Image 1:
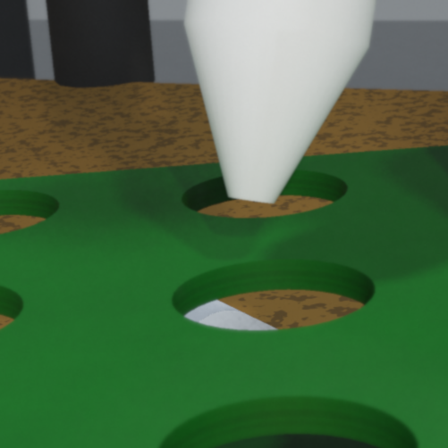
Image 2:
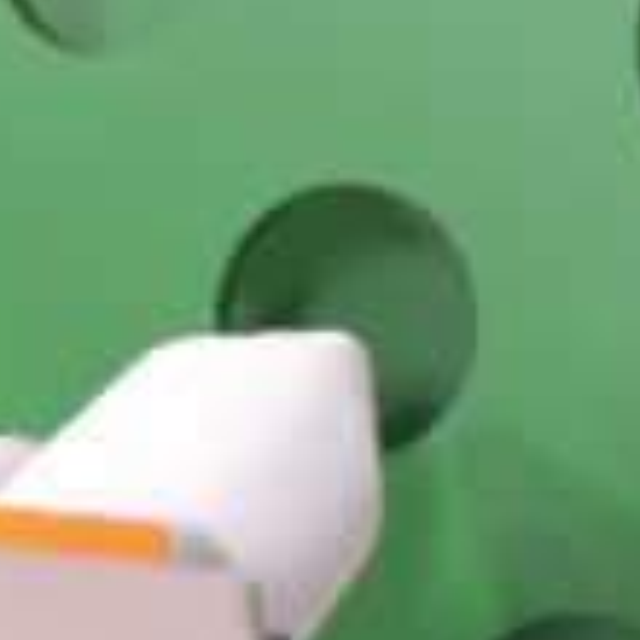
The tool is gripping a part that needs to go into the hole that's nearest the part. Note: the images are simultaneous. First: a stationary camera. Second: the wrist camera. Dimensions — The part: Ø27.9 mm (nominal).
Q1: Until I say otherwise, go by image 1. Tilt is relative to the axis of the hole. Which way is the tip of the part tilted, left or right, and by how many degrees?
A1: Left, 12 degrees
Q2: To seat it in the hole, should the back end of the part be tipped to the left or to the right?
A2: left
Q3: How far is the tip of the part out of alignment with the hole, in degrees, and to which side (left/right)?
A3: 12 degrees, left
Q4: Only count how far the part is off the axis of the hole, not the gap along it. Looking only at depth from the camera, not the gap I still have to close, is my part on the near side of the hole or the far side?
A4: It's on the far side.
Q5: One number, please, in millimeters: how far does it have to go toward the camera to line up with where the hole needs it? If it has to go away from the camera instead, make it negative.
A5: +4.9 mm
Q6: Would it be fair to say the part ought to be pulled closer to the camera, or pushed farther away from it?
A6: pulled
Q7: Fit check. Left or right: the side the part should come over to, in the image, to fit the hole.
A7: Right
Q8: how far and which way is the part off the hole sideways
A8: 2.2 mm left
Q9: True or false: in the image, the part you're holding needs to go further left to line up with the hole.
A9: False
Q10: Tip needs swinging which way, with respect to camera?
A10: Away from the camera.
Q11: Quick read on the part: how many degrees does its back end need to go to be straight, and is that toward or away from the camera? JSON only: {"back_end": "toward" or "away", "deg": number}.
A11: {"back_end": "toward", "deg": 15}
